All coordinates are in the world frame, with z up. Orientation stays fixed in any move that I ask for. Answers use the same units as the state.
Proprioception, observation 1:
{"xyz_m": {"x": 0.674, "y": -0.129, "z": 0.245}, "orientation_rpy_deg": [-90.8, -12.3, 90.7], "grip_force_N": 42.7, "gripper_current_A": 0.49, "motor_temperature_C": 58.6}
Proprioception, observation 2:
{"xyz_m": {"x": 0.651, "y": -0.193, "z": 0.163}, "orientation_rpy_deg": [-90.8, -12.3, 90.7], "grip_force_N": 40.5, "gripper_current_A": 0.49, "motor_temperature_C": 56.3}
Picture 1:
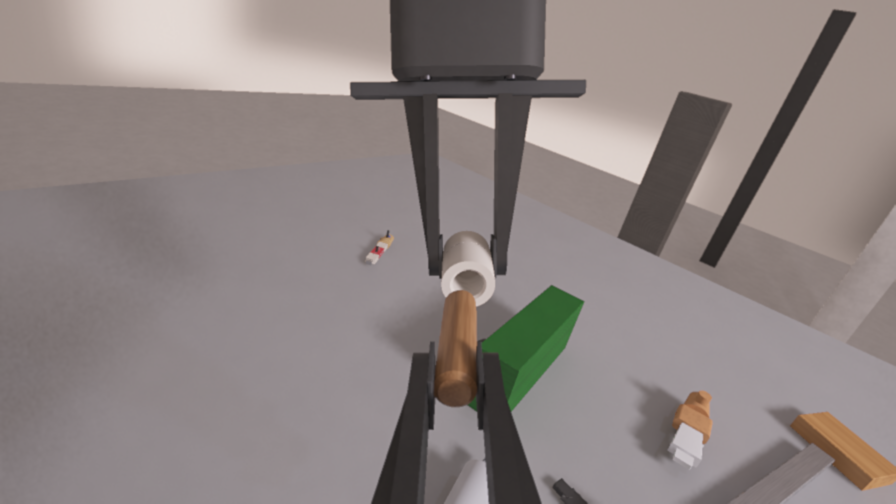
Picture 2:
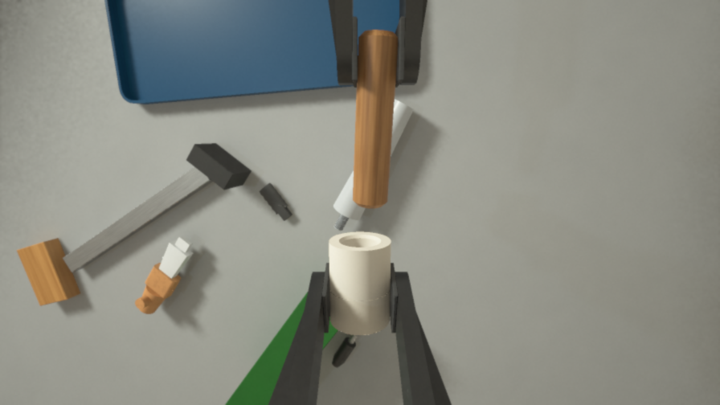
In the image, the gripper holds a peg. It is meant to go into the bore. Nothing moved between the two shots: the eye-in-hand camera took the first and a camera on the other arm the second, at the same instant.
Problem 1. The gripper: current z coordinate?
0.163
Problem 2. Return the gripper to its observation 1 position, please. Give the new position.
{"x": 0.674, "y": -0.129, "z": 0.245}
